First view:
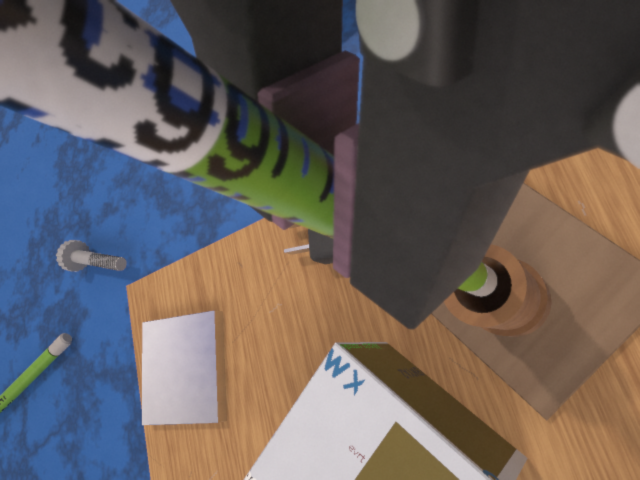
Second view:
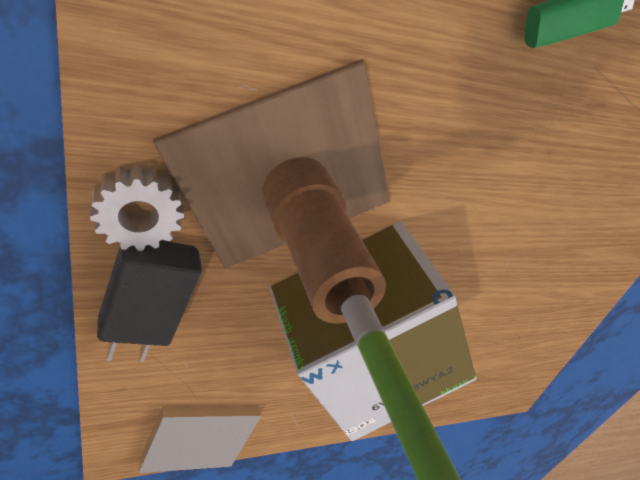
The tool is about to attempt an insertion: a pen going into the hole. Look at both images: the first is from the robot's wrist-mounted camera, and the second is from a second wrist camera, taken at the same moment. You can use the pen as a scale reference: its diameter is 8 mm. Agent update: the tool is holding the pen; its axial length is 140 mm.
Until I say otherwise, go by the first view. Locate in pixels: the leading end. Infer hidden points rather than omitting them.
[481, 281]

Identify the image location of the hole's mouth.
[481, 284]

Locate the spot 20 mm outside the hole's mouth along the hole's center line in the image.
[464, 275]

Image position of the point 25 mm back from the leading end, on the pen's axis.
[458, 268]

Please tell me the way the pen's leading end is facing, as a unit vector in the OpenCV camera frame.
[0.49, 0.18, 0.85]

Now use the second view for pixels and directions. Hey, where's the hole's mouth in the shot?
[349, 296]

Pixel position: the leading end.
[353, 302]

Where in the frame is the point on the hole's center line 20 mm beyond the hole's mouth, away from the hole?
[376, 351]

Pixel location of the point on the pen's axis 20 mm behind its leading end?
[381, 360]

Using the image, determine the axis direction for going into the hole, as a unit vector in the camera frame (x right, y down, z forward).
[-0.30, -0.62, 0.73]

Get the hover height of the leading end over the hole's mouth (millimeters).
3.3

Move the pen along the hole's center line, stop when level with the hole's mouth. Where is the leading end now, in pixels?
[349, 294]

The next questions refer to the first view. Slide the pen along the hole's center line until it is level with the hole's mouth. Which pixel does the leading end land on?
[484, 282]

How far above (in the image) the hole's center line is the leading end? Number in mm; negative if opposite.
+0.5

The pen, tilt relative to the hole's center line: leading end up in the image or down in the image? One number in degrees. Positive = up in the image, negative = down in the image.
0

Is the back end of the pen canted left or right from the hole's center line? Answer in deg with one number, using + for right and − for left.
0
